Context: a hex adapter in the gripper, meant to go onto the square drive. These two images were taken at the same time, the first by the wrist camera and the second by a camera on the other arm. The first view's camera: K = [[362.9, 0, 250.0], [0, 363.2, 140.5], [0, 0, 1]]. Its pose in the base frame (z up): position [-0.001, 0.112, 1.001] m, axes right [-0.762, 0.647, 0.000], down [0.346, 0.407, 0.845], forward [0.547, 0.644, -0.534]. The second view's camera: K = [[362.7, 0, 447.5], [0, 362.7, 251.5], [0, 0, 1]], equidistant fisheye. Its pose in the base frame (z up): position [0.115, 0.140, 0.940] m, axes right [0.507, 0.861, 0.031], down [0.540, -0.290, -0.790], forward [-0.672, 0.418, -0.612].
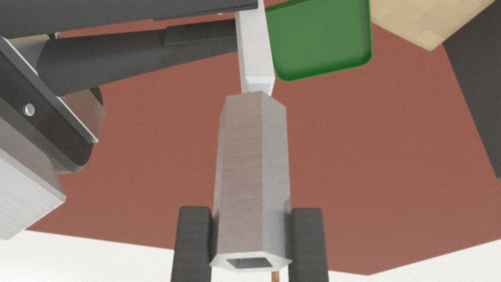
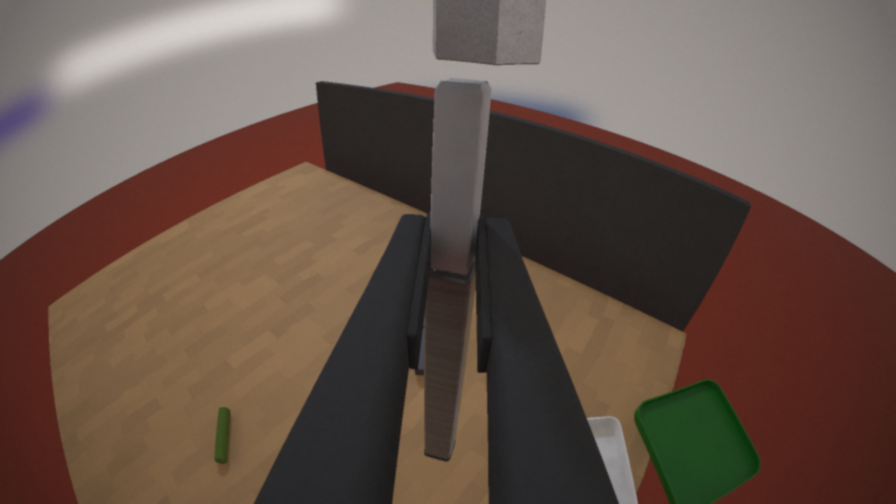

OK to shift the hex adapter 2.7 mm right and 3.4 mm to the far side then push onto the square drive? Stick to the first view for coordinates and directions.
Not yet. That move goes the wrong way. Swing the hex adapter's rear end 5 degrees right, pivoting on its leading end. Turn it 21 degrees clockwise, as seen from its rear end. Shift the hex adapter 2.7 mm right and 3.4 mm to the near side. Then slide it straight on.
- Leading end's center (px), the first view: [252, 111]
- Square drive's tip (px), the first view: [258, 90]
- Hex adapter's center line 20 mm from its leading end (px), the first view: [251, 167]
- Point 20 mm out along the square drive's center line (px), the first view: [265, 144]
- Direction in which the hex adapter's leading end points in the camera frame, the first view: [0.01, -0.84, 0.54]
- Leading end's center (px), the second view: [483, 56]
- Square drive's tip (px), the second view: [464, 80]
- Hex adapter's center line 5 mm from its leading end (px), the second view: [485, 31]
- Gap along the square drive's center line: 5.2 mm
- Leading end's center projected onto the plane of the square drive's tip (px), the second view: [481, 83]
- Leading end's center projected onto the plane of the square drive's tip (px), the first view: [250, 98]
